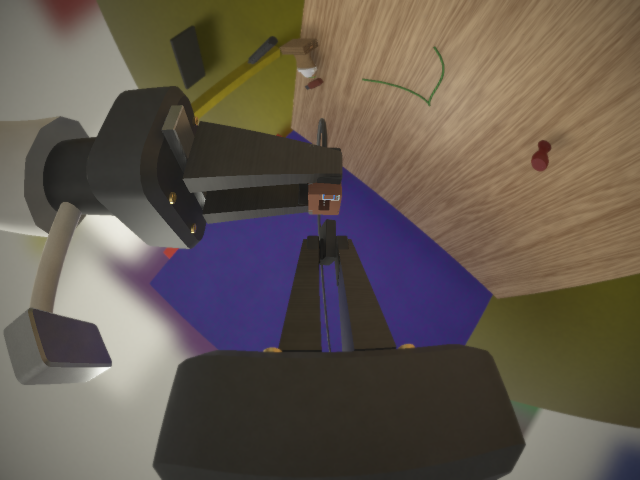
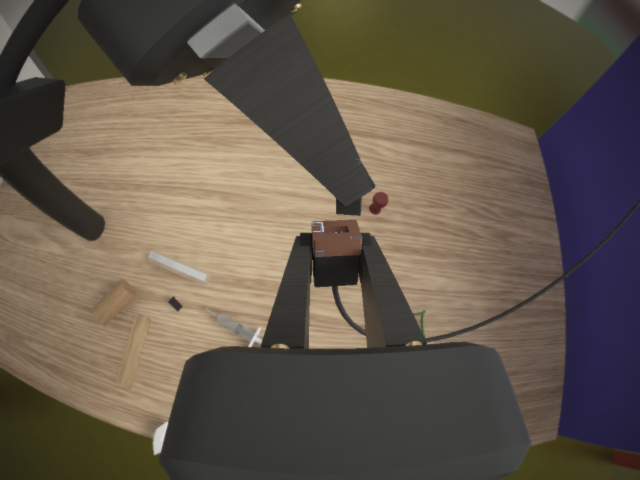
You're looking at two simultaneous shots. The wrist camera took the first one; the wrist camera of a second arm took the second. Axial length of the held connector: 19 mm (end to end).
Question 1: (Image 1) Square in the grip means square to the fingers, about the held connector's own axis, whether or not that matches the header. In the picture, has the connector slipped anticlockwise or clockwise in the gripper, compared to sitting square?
clockwise

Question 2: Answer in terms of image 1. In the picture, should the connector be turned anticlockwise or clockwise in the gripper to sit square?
anticlockwise

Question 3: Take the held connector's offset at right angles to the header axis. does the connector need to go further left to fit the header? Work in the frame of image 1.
yes

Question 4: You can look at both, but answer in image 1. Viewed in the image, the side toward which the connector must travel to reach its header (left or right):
Left

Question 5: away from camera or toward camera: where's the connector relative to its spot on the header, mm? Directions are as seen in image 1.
away from camera, 5.6 mm

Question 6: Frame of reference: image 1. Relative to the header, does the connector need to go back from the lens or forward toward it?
Forward toward the lens, 5.6 mm.
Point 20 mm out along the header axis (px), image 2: (337, 187)
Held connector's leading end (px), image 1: (327, 224)

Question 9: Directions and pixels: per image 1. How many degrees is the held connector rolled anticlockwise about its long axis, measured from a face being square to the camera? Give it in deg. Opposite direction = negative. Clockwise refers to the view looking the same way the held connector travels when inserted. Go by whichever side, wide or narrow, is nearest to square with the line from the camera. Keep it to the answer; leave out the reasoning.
-18
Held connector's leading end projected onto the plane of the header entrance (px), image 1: (327, 210)
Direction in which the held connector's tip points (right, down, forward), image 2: [0.04, 0.81, 0.58]
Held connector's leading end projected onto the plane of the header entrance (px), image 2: (348, 226)
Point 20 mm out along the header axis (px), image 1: (323, 244)
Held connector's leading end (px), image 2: (348, 212)
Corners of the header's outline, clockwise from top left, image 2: (323, 226), (347, 225), (349, 232), (324, 233)
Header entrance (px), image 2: (336, 229)
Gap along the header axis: 7.2 mm
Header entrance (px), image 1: (324, 205)

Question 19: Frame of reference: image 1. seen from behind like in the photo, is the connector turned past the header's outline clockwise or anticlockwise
clockwise
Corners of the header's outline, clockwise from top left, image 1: (318, 199), (330, 200), (329, 210), (318, 210)

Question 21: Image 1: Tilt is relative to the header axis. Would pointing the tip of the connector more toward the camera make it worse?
No

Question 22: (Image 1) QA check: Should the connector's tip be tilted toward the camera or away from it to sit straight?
The tip should be tilted 2° toward the camera.
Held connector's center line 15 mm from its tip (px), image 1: (327, 253)
